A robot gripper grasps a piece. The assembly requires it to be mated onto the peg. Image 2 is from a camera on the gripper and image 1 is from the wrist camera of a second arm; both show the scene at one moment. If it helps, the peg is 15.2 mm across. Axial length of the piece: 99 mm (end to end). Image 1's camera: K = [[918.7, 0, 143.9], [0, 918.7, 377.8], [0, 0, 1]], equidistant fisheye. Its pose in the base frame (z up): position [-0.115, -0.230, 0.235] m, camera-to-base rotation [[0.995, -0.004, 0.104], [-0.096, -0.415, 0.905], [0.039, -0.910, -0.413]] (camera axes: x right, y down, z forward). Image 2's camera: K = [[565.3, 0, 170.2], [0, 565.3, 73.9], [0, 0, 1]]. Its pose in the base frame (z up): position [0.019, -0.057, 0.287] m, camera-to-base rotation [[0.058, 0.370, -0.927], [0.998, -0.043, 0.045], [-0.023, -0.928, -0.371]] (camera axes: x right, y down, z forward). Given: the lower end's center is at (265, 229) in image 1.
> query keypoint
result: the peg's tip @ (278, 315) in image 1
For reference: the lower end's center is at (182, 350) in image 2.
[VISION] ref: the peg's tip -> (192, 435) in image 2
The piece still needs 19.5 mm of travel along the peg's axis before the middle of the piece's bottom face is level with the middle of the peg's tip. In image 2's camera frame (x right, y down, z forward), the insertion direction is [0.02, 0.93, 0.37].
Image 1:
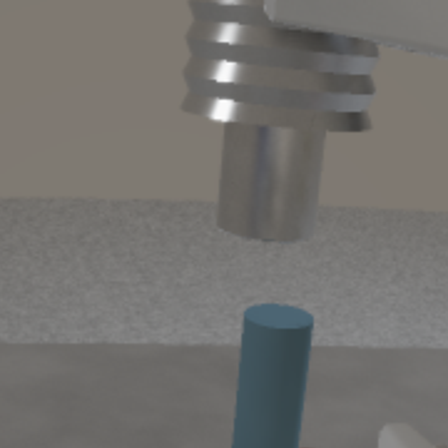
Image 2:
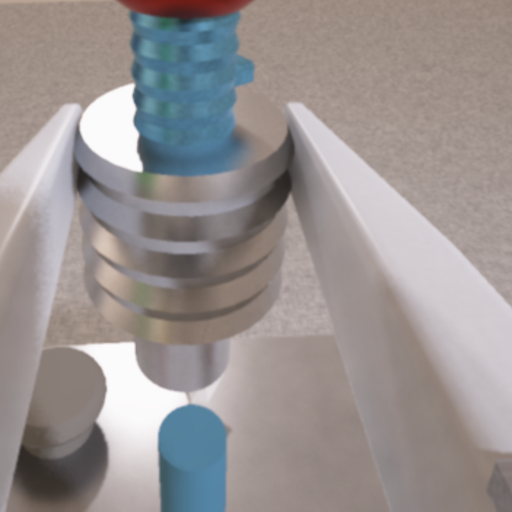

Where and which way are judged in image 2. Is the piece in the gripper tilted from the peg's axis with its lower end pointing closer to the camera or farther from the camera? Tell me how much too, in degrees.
Farther, 1°
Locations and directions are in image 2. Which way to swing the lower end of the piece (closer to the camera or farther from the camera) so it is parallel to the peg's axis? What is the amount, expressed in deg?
Closer, 1°
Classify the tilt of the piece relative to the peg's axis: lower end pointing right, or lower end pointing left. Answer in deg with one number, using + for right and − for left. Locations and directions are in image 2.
-1
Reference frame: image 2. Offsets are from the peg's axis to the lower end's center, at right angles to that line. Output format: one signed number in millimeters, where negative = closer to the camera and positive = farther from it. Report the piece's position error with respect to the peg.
5
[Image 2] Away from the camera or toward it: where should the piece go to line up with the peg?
Toward it
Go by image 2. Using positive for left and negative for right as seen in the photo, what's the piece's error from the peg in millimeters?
+2 mm
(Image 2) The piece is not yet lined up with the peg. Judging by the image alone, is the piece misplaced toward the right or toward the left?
Toward the left
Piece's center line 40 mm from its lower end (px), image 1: (283, 34)
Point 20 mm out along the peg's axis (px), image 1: (287, 225)
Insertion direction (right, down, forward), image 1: [-0.04, 0.91, 0.41]
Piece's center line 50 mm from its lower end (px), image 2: (183, 147)
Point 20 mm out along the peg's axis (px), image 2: (191, 368)
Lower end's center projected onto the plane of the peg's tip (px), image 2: (183, 414)
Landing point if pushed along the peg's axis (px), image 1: (257, 318)
